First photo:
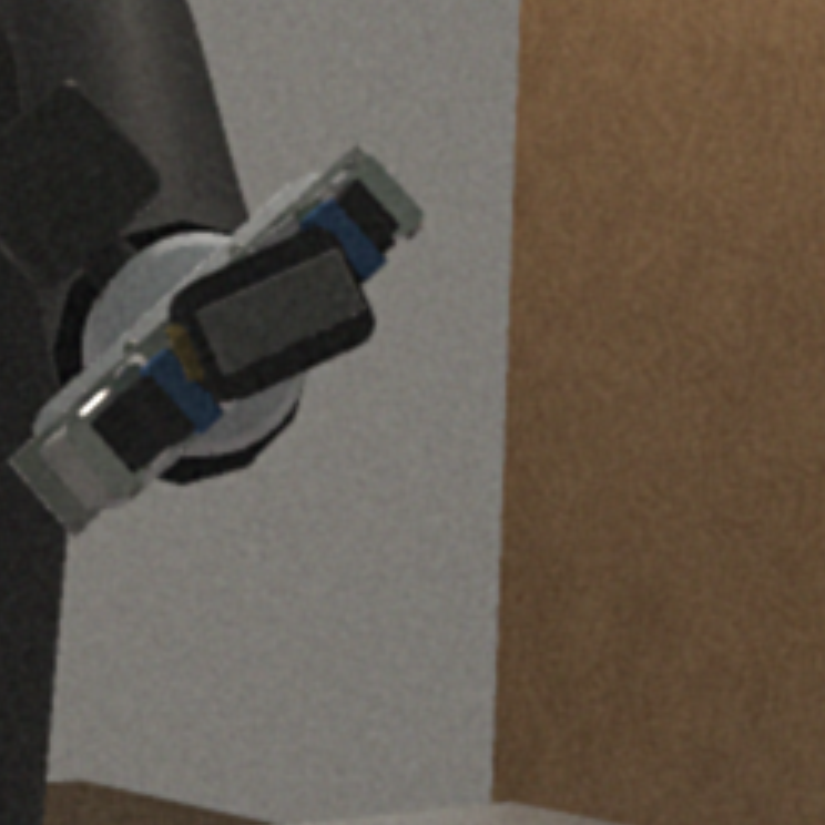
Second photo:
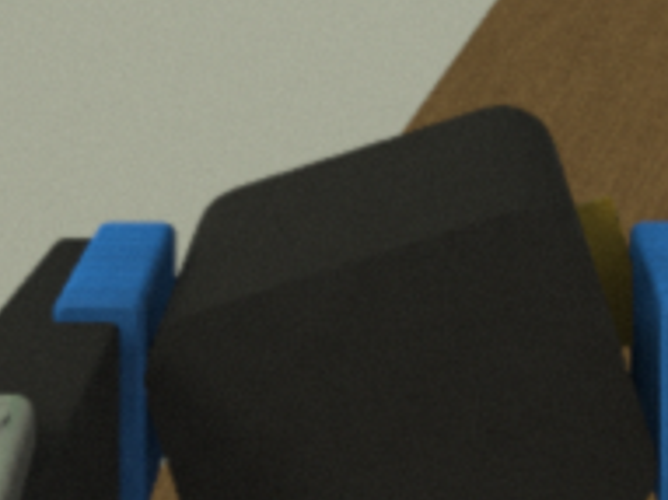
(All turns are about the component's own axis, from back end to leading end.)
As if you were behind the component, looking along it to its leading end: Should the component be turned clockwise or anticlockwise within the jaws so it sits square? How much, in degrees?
Clockwise, 17.9°

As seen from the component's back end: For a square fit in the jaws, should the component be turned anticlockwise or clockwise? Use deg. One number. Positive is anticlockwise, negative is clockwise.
-17.9

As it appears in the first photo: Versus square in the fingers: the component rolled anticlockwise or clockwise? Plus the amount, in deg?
Clockwise, 17.9°

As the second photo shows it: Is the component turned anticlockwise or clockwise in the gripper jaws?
Anticlockwise

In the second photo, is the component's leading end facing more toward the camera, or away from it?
Away
